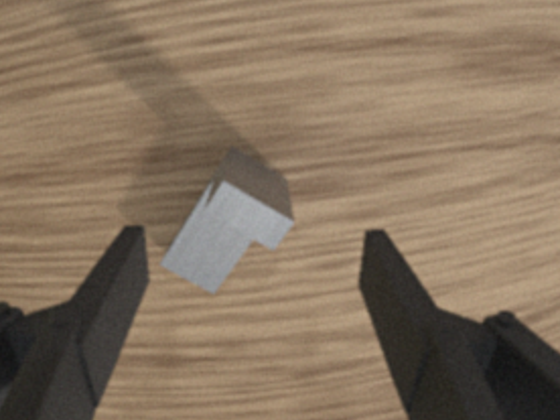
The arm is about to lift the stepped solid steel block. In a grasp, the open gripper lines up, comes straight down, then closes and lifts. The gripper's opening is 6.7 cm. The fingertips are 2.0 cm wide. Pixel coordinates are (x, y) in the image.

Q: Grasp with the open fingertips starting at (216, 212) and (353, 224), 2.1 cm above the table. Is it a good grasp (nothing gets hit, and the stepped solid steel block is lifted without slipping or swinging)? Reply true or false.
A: false
